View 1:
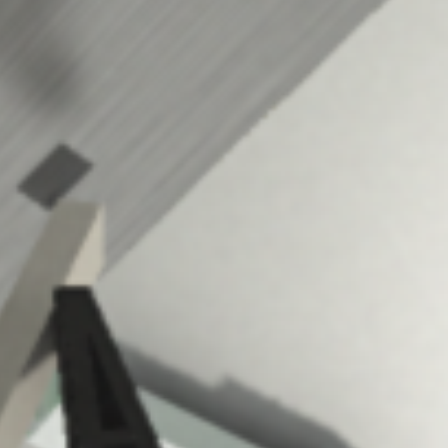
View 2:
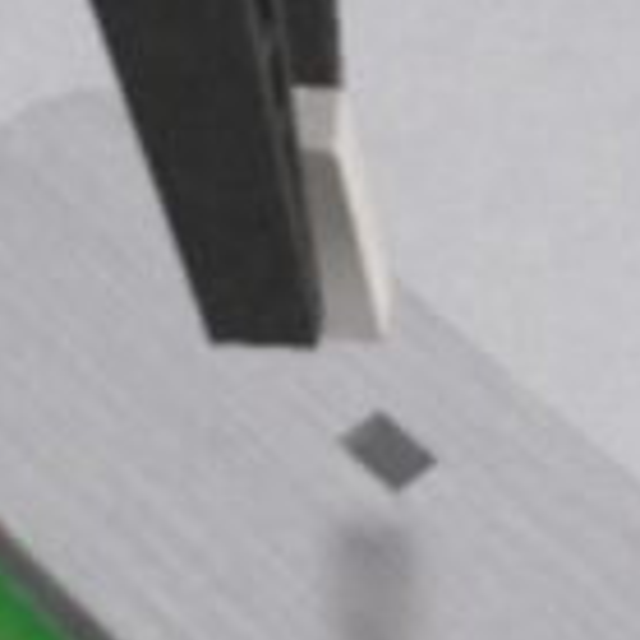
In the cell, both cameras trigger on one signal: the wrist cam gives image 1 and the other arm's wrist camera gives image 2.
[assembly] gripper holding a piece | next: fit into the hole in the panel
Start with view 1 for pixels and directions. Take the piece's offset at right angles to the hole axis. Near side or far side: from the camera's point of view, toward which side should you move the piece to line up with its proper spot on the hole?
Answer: Far side
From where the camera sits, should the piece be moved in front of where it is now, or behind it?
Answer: behind
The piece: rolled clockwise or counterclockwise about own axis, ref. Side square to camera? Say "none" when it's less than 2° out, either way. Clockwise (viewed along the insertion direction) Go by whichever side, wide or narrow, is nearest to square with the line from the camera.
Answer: Counterclockwise
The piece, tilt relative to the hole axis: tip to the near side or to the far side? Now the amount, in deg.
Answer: 0°
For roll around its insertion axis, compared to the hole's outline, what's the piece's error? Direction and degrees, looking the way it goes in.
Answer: Counterclockwise 42°
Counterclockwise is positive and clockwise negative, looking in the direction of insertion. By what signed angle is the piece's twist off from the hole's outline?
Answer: +42°
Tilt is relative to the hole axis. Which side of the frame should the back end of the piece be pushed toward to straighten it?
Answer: Right
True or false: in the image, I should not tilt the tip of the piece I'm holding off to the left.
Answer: False
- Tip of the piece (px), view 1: [82, 229]
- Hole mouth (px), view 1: [54, 177]
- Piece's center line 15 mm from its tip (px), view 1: [43, 310]
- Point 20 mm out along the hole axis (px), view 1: [66, 271]
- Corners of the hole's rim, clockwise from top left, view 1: [60, 141], [94, 165], [48, 211], [15, 188]
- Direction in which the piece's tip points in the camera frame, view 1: [0.34, -0.57, 0.75]
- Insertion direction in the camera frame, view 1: [-0.01, -0.55, 0.83]
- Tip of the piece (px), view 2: [341, 314]
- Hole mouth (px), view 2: [387, 451]
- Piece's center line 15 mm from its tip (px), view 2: [321, 248]
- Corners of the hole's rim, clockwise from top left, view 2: [335, 440], [379, 409], [439, 461], [395, 494]
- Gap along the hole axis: 16 mm
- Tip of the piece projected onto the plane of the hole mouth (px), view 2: [358, 431]
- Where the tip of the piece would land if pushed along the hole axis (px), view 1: [71, 154]
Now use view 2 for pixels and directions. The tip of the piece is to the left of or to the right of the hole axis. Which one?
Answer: Left
